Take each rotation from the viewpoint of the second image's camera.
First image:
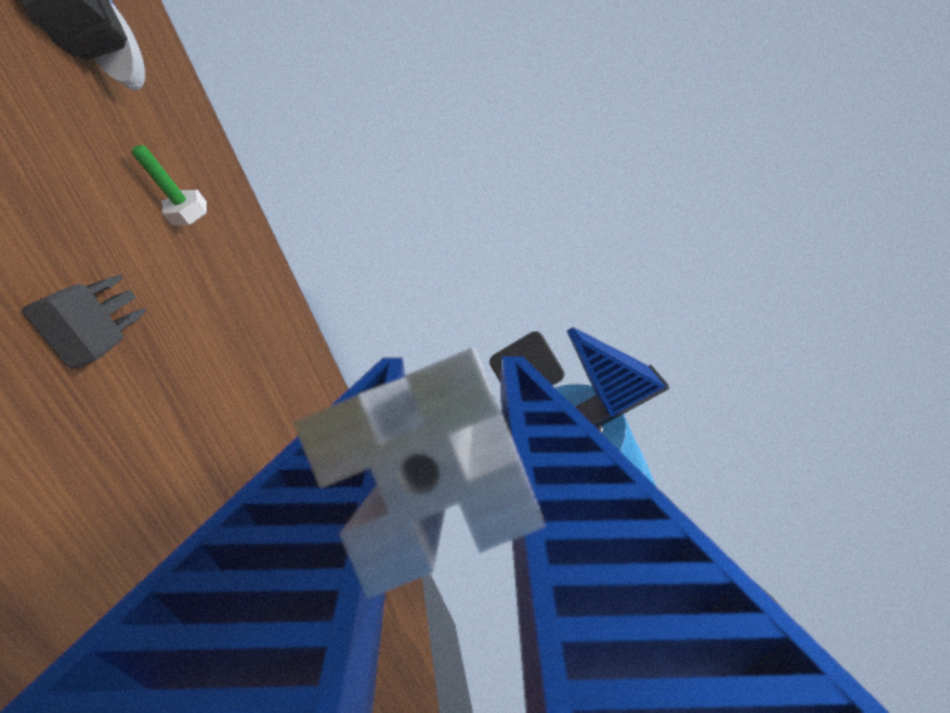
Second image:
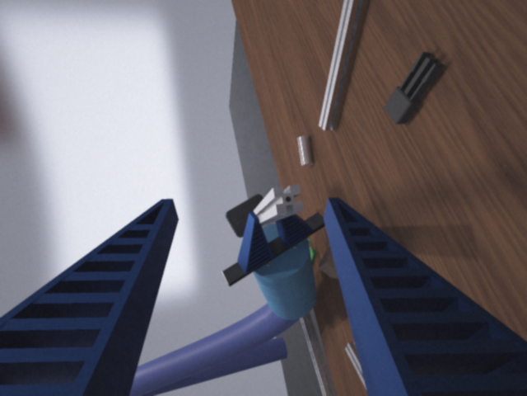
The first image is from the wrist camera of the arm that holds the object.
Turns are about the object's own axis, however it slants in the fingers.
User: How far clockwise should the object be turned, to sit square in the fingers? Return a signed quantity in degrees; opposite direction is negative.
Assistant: -22
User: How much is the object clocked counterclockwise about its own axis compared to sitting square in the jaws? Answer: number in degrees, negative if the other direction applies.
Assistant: -22
